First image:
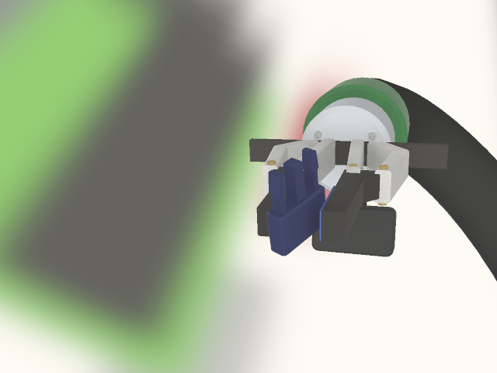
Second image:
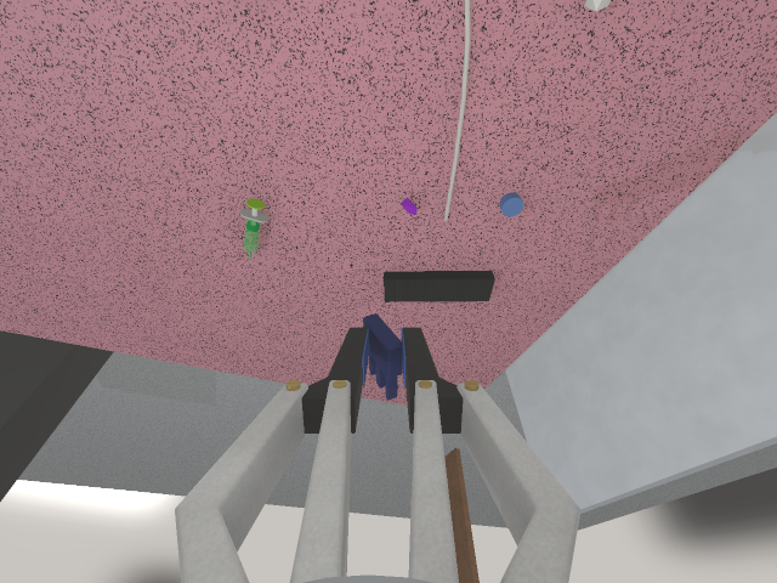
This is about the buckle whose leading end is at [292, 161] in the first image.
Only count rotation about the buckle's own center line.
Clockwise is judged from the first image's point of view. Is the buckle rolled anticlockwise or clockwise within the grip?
clockwise

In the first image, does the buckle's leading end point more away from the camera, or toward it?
toward

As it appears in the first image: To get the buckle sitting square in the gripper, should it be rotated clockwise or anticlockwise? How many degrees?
anticlockwise, 28°
